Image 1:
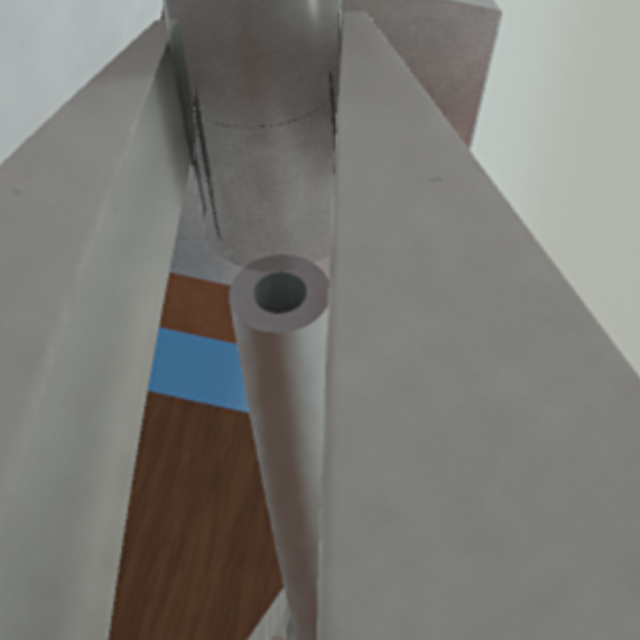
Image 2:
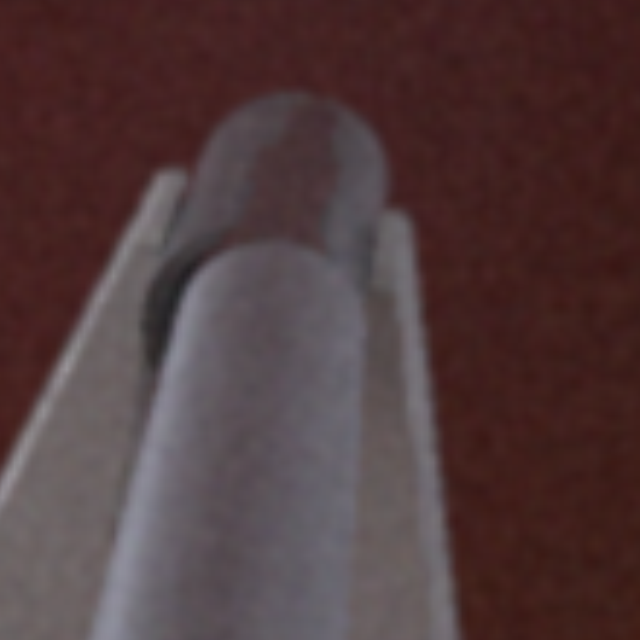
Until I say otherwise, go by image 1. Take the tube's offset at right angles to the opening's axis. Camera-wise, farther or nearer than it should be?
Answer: Farther
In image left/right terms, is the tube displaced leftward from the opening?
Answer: Yes
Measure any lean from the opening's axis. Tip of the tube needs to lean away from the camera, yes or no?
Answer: Yes
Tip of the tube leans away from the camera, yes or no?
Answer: No
